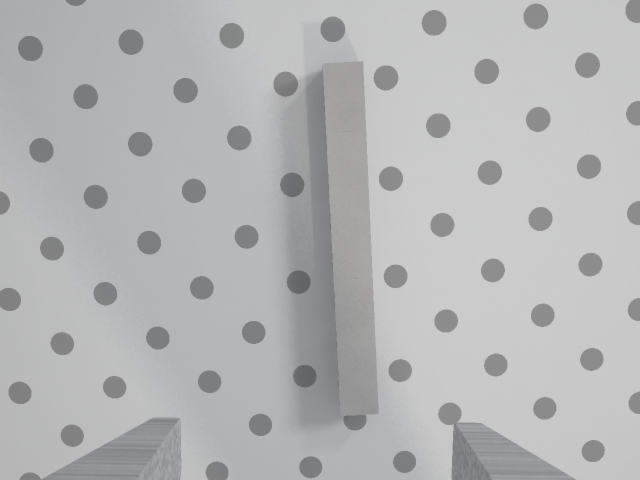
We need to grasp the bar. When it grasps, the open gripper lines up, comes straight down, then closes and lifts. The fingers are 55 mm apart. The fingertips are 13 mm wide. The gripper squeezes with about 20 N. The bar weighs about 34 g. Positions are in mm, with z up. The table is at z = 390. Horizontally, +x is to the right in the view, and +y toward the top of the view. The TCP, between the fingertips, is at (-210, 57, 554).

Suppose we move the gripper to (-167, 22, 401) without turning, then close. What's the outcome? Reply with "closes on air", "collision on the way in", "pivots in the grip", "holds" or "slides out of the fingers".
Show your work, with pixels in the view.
Open fingertips: (353, 373) and (474, 375)
Their height above the table: 11 mm
Way in: a finger hits the bar at (353, 385).
Answer: collision on the way in

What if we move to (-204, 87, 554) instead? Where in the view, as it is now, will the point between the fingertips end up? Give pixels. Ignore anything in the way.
(345, 302)

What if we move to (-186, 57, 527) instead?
(414, 401)
